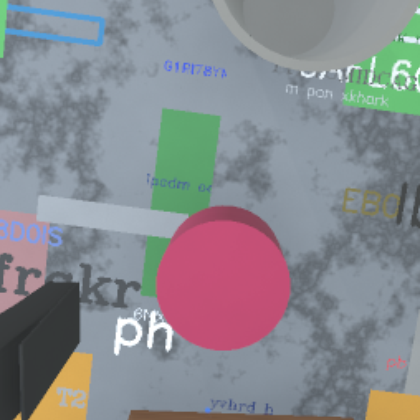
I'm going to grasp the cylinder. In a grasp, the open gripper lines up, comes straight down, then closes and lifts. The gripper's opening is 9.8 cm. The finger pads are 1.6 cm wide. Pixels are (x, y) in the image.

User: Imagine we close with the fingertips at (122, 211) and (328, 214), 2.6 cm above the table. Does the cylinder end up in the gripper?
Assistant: No
